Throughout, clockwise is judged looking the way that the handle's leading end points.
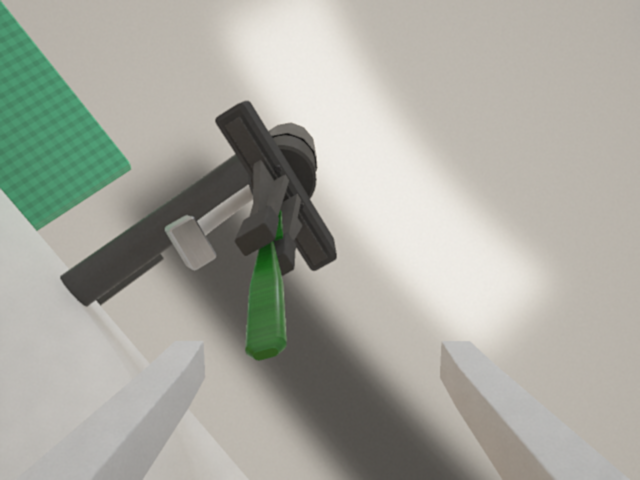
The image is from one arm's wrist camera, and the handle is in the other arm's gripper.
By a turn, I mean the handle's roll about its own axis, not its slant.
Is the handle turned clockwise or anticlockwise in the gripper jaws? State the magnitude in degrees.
15.4° anticlockwise
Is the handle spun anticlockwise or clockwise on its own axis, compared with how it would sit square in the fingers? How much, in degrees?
15.4° anticlockwise
